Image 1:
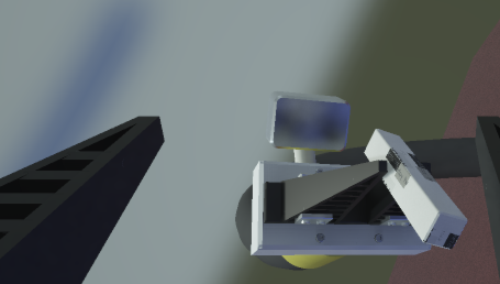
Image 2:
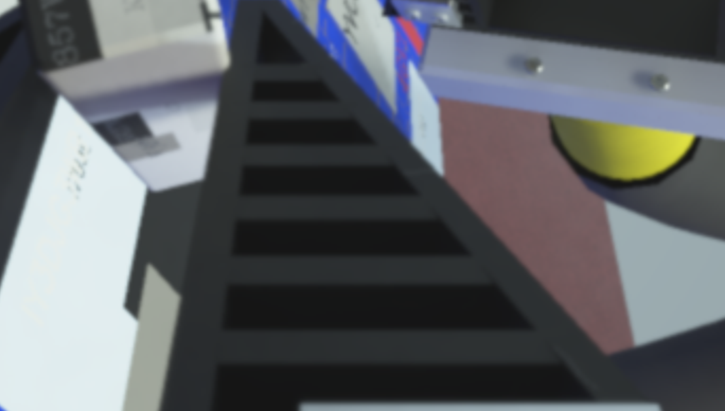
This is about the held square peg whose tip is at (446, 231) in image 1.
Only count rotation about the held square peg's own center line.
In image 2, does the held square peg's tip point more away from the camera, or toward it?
away
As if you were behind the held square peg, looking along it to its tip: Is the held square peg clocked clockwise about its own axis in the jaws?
no
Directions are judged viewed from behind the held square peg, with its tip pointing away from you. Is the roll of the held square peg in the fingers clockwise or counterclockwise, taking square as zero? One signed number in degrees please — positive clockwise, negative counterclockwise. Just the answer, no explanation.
-15
